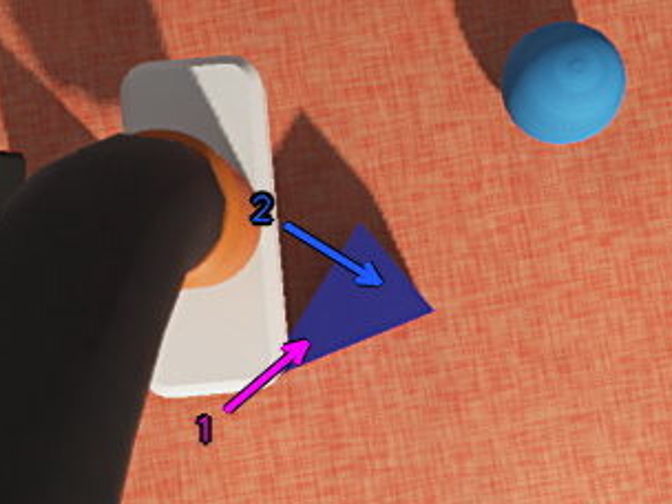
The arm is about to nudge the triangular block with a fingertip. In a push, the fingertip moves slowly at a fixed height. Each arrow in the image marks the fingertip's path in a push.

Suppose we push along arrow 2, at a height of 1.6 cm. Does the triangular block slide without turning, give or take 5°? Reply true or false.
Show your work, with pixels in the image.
The push goes from (287, 225) to (378, 282).
In the image, it goes mostly right.
The center of mass is at (352, 303).
The push's line passes above the center of mass.
Pushing right, above the center of mass, turns it clockwise.
Answer: false
